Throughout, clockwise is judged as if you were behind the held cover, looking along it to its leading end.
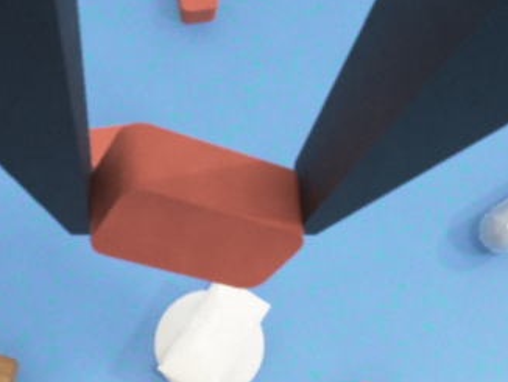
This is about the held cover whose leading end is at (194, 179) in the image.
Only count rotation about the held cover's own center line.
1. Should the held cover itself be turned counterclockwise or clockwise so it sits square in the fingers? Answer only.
counterclockwise
